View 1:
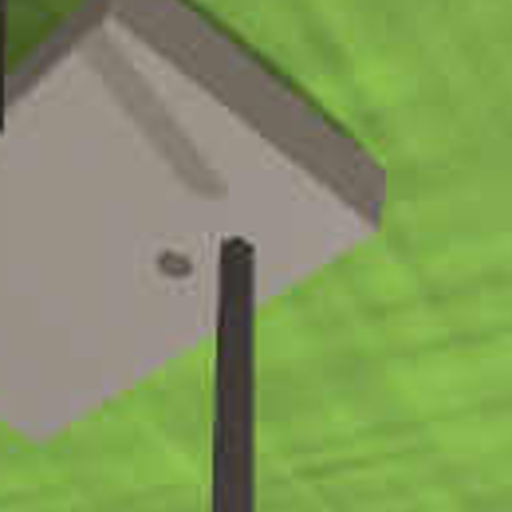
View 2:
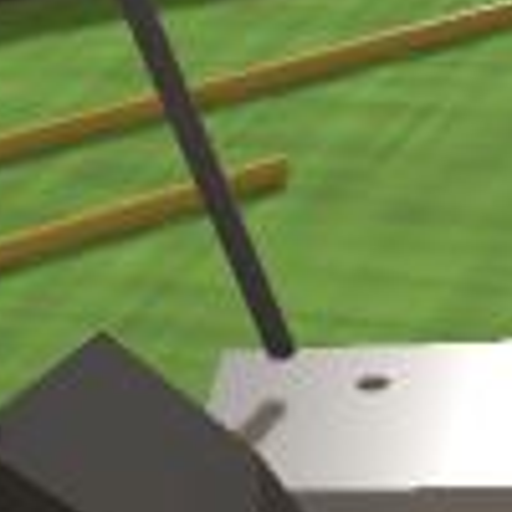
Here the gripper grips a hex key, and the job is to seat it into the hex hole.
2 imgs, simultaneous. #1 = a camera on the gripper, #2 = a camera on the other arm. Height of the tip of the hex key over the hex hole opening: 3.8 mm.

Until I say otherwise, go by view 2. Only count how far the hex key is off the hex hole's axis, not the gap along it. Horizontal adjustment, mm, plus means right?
10 mm

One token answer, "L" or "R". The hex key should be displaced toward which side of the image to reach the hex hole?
R

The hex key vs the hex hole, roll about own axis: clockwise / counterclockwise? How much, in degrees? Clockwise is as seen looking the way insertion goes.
Unclear from this view: probably between 31° clockwise and 5° counterclockwise. I'd look again from closer, or from another side.

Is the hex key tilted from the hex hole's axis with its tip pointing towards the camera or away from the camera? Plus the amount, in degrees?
Towards, 2°

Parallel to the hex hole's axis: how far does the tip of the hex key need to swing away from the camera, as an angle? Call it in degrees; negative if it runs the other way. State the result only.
2

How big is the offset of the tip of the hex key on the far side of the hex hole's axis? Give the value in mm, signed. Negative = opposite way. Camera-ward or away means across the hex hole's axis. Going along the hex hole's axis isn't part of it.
2

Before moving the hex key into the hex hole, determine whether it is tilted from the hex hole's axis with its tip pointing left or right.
Right

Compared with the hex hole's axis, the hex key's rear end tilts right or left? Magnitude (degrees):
Left, 15°

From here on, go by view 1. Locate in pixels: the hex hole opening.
(174,265)

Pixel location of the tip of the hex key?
(236,250)

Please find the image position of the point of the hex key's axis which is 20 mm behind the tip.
(233,389)

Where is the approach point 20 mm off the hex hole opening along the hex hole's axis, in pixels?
(129,424)

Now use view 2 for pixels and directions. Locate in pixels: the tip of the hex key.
(283,355)

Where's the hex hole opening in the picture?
(372,383)

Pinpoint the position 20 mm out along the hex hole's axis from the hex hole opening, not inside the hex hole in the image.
(359,223)

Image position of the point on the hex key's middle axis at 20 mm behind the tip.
(220,203)

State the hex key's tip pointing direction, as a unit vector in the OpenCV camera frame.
[0.40, 0.79, 0.46]

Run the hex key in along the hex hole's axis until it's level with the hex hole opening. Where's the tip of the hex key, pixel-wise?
(287,384)

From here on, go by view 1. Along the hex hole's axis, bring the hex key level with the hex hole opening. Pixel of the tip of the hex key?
(243,222)
